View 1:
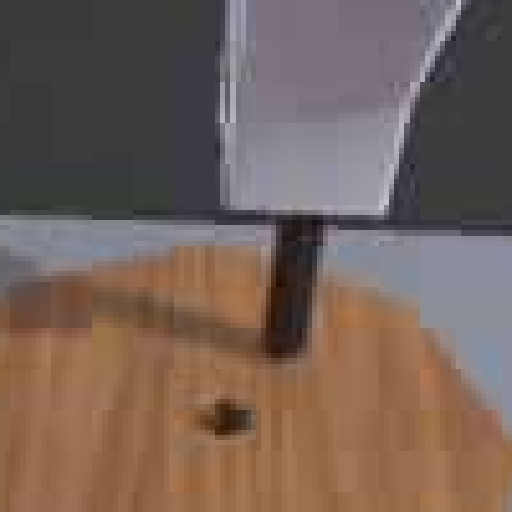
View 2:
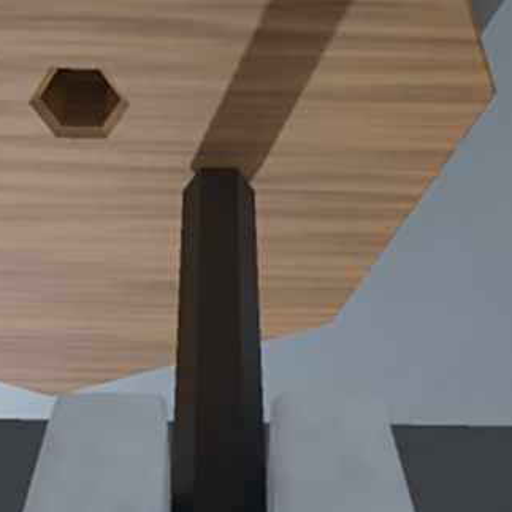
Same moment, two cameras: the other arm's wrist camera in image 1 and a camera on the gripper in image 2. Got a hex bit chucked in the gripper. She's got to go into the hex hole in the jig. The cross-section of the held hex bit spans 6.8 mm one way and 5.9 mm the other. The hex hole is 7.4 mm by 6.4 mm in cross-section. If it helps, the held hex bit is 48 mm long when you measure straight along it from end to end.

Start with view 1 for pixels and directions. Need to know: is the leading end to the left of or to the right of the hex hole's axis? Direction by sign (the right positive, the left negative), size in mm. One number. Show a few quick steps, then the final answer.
Leading end at (282, 346), hex hole at (221, 414)
Gap along the axis ≈ 1.2 mm
Pushed straight in, it lands at (281, 352)
Its miss has a component of 53.2 px to the right
Scale that way ≈ 7.14 px/mm
Offset = 53.2 / 7.14 = 7.5 mm
Final answer: 7.5
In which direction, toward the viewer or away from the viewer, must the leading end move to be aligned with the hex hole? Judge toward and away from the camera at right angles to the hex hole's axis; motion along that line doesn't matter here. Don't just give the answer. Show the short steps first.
View 1: leading end at (282, 346), hex hole at (221, 414)
View 2: leading end at (218, 188), hex hole at (79, 103)
Let g be the gap along the axis, d the offset away from view 1's camera, and s the offset to the right in view 1
s ≈ 7.5 mm
In view 1 it looks 10.4 mm out along the axis: 0.7 g + 0.72 d - 0.02 s = 10.4
In view 2 it looks 14.2 mm across the axis (right is positive): 1.0 d + 0.1 s = 14.2
Solving: g = 1.2 mm, d = 13.4 mm
Final answer: toward
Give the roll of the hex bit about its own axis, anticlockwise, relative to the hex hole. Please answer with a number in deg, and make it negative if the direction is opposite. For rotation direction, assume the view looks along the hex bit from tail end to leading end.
1
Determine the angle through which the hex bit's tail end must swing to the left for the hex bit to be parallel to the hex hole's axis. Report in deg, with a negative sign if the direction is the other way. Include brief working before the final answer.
Leading end at (282, 346)
20 mm back along its center line: (298, 238)
If it were straight, that would be at (295, 237)
The difference has a component of 3.5 px to the right
At about 7.49 px/mm, that's 3.5 / 7.49 = 0.5 mm
Its tail end leans asin(0.5 / 20) = 1° that way, so its leading end points to the left
Final answer: 1
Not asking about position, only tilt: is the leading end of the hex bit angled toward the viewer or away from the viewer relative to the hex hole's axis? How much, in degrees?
0 degrees
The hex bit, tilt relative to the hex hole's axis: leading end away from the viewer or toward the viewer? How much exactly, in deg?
0 degrees
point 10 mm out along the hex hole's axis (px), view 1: (226, 362)
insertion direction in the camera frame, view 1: [-0.06, 0.72, 0.70]
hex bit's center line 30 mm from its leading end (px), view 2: (218, 465)
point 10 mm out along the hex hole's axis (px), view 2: (66, 173)
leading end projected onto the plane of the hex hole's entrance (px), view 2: (218, 180)
